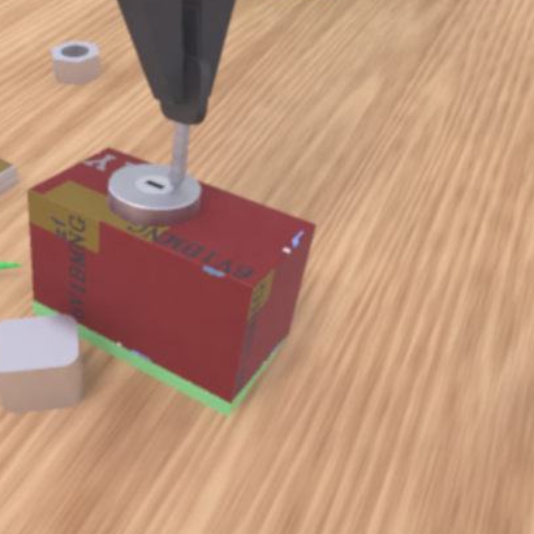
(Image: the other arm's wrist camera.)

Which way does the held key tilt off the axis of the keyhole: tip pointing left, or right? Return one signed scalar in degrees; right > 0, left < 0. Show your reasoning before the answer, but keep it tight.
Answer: Tip at (175, 185)
30 mm back along its center line: (184, 85)
If it were straight, that would be at (184, 91)
The difference has a component of 0.0 px left
At about 3.46 px/mm, that's 0.0 / 3.46 = 0.0 mm
Its tail end leans asin(0.0 / 30) = 0° that way
Answer: 0

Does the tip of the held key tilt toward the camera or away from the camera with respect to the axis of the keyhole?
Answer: Toward

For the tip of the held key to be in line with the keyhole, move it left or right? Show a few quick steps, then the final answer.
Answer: Tip at (175, 185), keyhole at (154, 184)
Gap along the axis ≈ 0.6 mm
Pushed straight in, it lands at (175, 187)
Its miss has a component of 20.4 px right
Scale that way ≈ 3.19 px/mm
Offset = 20.4 / 3.19 = 6.4 mm
Answer: Left

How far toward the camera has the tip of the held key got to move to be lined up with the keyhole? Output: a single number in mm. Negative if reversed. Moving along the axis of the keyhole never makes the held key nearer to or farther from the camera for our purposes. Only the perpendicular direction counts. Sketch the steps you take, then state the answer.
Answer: Tip at (175, 185), keyhole at (154, 184)
Gap along the axis ≈ 0.6 mm
Pushed straight in, it lands at (175, 187)
Its miss has a component of 1.0 px toward the camera
Scale that way ≈ 1.52 px/mm
Offset = 1.0 / 1.52 = 0.7 mm
Answer: -0.7
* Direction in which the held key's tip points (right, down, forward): [-0.08, 0.90, 0.42]
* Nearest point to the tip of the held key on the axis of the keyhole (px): (155, 182)
